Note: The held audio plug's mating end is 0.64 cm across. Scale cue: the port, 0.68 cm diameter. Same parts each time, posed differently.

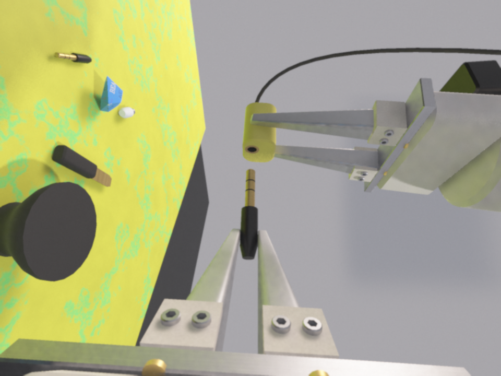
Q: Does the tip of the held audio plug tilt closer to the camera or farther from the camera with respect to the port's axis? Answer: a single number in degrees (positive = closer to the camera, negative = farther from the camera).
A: -6
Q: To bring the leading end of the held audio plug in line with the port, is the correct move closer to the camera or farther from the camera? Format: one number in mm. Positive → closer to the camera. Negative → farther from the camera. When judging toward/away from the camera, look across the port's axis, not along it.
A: 0
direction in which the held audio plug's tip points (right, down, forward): [0.02, -0.86, 0.52]
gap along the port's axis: 17 mm

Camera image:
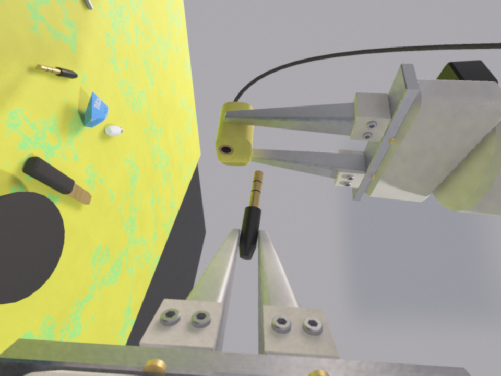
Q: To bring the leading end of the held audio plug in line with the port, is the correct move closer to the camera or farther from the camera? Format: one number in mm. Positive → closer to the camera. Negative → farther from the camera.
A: 13
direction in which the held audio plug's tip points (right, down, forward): [0.14, -0.83, 0.53]
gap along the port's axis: 6 mm

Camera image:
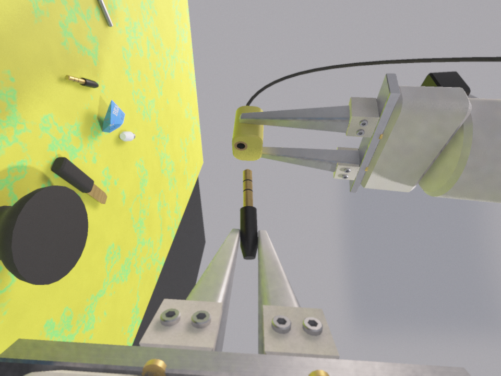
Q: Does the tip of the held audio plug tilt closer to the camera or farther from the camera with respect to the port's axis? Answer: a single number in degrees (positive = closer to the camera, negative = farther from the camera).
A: 3
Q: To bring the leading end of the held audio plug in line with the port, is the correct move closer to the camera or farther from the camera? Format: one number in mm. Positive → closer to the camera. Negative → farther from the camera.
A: -6
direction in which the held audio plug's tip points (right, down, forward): [-0.03, -0.85, 0.52]
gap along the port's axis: 28 mm
